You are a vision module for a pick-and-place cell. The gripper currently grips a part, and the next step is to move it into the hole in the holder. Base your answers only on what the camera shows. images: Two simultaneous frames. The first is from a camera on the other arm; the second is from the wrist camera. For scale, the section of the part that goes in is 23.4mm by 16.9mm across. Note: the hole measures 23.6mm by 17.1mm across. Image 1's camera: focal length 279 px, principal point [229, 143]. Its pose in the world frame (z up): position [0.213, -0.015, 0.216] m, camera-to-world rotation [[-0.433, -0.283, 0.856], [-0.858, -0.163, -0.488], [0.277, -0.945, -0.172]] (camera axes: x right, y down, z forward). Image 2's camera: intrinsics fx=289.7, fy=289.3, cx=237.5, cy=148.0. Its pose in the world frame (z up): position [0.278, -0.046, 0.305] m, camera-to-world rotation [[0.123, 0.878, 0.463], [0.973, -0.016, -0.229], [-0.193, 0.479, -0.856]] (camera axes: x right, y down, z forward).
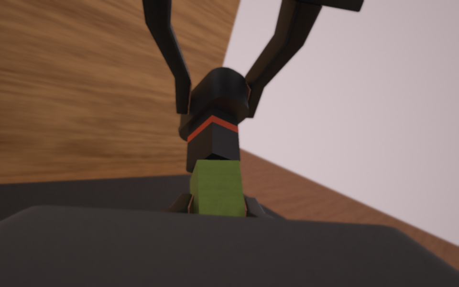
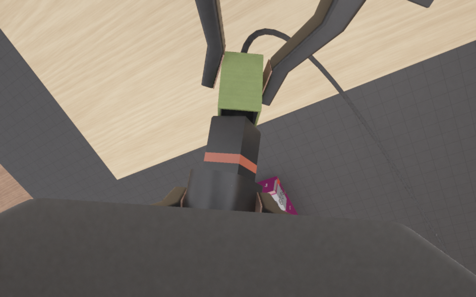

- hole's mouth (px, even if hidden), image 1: [213, 170]
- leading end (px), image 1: [212, 167]
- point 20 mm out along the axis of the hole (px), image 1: [210, 135]
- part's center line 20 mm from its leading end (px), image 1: [212, 134]
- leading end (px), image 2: [237, 124]
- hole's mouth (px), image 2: [237, 120]
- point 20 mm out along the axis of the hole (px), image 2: [235, 159]
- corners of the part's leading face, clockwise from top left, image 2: [213, 115], [245, 116], [260, 131], [231, 130]
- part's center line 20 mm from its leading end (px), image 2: [231, 164]
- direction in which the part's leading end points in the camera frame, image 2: [0.14, -0.96, 0.22]
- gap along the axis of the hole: 1.7 mm
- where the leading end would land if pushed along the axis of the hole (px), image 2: [238, 120]
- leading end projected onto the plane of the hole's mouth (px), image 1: [212, 170]

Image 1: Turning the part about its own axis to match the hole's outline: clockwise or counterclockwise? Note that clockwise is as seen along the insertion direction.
clockwise

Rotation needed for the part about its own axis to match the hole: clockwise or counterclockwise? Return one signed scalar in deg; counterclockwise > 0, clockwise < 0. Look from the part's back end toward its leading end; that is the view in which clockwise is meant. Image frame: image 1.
-24

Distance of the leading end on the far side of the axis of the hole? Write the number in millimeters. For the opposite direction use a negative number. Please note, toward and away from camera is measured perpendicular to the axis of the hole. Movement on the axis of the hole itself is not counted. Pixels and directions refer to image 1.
0.0

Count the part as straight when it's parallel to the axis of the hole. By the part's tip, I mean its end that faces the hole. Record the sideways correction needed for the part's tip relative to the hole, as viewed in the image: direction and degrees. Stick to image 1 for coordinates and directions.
Right, 3°

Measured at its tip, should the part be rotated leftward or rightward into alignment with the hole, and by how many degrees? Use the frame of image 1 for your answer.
Rightward, 3°

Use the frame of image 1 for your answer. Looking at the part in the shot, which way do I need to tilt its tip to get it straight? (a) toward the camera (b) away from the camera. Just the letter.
b

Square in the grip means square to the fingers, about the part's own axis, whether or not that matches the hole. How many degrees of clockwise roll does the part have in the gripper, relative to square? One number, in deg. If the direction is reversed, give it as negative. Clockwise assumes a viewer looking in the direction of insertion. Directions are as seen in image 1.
-25
